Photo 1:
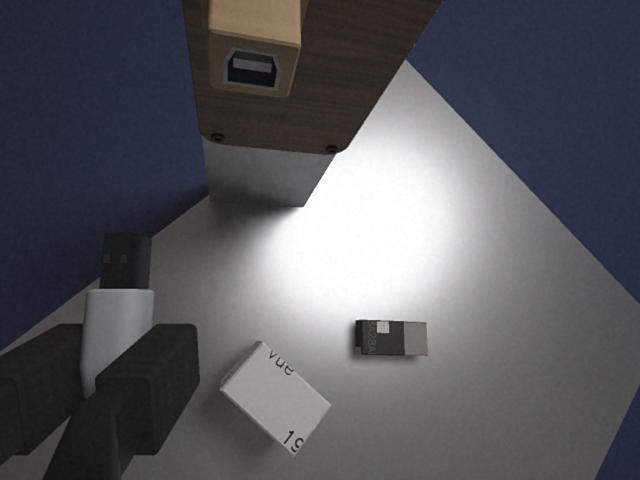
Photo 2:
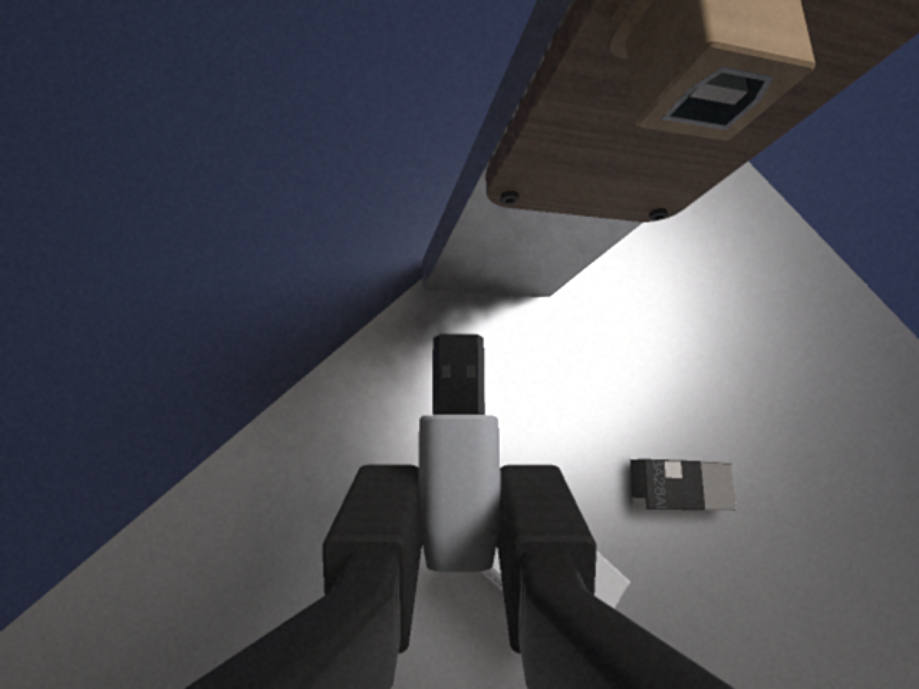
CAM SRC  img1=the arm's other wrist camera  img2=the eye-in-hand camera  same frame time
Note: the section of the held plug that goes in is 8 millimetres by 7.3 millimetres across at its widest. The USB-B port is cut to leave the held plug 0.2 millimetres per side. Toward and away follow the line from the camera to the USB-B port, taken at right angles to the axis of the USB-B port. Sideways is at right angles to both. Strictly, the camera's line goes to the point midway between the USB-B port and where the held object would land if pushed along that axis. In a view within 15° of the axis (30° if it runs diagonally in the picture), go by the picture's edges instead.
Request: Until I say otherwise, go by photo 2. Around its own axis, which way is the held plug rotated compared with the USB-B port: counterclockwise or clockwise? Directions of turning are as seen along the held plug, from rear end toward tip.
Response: Counterclockwise
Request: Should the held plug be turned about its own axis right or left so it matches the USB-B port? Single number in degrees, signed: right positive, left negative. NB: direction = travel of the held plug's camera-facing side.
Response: +14
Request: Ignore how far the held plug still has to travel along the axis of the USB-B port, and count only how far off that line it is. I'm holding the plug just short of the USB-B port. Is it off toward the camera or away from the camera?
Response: It's off away from the camera.
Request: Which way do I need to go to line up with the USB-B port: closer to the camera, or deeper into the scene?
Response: Closer to the camera.
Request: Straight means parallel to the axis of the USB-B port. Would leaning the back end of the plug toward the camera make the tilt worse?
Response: No
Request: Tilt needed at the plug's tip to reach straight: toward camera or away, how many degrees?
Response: Away, 5°
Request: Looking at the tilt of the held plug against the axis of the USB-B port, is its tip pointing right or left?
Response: Right
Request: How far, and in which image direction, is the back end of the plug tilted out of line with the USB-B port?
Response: 2° to the left
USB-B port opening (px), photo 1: [252, 69]
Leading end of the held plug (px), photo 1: [126, 235]
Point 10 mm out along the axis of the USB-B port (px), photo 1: [251, 121]
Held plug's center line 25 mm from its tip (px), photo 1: [116, 352]
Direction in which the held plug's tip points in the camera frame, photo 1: [0.00, -0.99, 0.16]
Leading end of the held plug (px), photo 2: [458, 337]
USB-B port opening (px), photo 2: [719, 99]
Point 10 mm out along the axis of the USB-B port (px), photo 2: [732, 173]
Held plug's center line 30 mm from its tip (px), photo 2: [459, 541]
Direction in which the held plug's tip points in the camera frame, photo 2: [0.00, -0.99, 0.16]
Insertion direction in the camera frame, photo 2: [-0.02, -0.97, 0.25]
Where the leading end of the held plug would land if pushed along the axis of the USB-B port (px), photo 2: [455, 207]
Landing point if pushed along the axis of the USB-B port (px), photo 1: [136, 144]
